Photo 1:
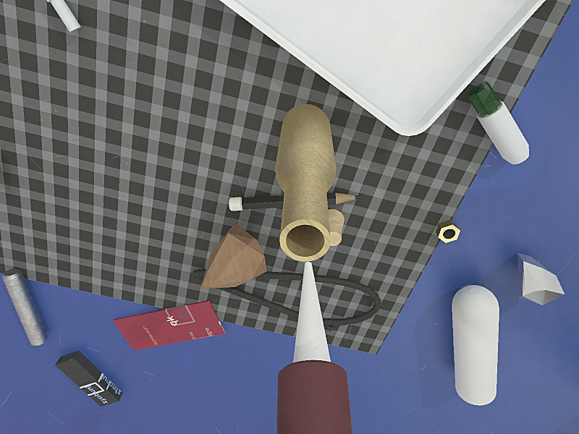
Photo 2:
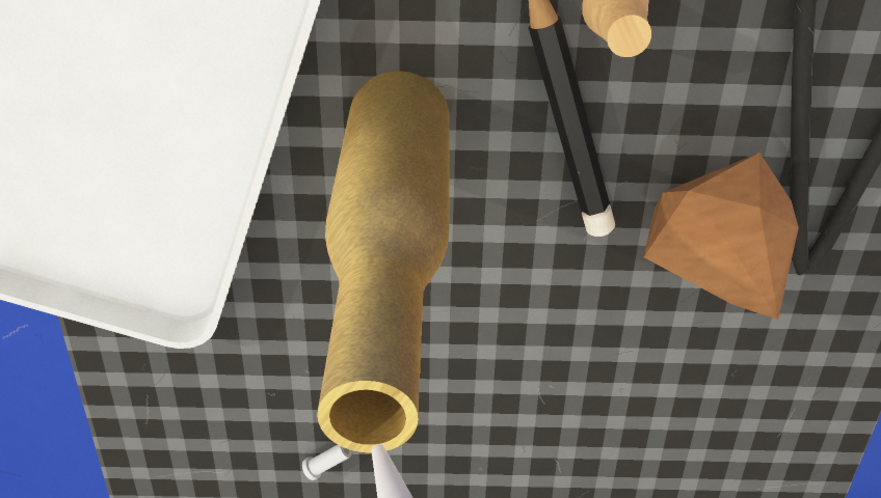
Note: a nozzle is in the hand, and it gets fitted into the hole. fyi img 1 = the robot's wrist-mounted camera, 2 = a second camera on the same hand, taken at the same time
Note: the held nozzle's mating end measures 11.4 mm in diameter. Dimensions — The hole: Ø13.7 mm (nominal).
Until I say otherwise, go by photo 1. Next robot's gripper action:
Tilt the nozzle's tail end 18° to the near side, pivoting on its leading end. Shift the nozzle 1.1 mm left and 2.9 mm to the near side. Then push it straight in.
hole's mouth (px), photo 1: (305, 241)
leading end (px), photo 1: (308, 263)
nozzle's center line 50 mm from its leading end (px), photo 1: (314, 424)
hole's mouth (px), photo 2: (367, 417)
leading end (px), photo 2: (378, 449)
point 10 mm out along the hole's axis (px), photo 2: (363, 460)
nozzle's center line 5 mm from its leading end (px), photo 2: (384, 469)
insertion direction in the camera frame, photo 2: [0.01, -0.56, 0.83]
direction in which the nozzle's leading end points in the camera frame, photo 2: [-0.27, -0.45, 0.85]
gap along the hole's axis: 9.3 mm
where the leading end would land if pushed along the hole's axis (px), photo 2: (381, 410)
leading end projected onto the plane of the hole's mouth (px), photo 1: (308, 247)
